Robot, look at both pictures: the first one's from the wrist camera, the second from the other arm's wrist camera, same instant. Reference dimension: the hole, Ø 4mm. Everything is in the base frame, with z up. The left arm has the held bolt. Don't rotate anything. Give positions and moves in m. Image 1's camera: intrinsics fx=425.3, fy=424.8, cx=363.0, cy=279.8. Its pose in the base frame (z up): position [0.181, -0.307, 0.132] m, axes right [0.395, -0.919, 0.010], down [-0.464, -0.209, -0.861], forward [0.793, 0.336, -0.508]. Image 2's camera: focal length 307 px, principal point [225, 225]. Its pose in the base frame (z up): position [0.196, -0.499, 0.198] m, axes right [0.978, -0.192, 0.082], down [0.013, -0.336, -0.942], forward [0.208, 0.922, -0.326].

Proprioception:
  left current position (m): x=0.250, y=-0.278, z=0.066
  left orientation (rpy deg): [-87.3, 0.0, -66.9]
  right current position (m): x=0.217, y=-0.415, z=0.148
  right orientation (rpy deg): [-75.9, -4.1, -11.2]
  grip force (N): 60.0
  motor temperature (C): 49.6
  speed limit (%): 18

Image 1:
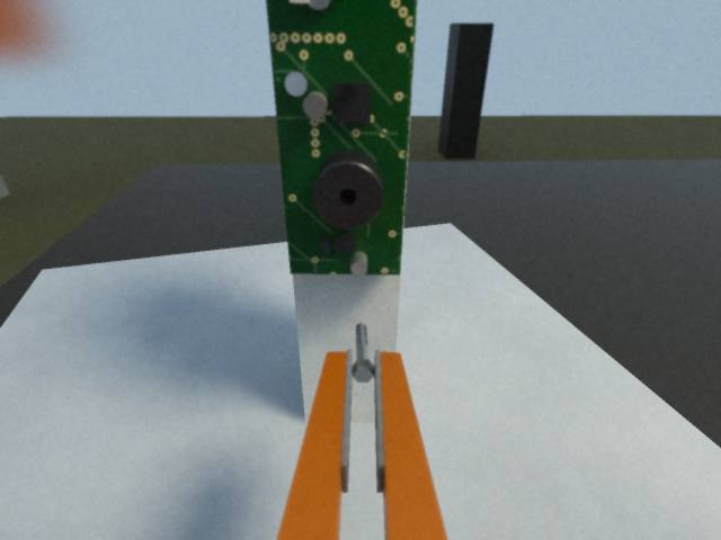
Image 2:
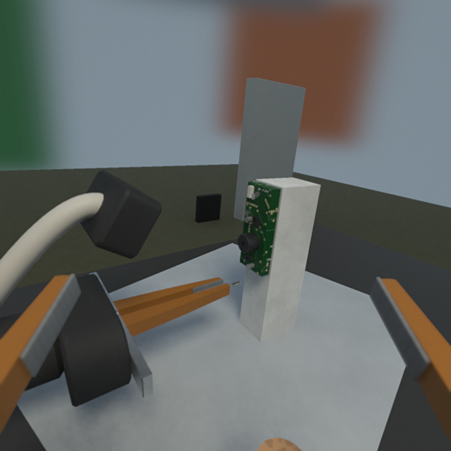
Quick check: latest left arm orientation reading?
[-87.3, 0.0, -66.9]
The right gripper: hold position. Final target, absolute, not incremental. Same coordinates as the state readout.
x=0.217, y=-0.415, z=0.148
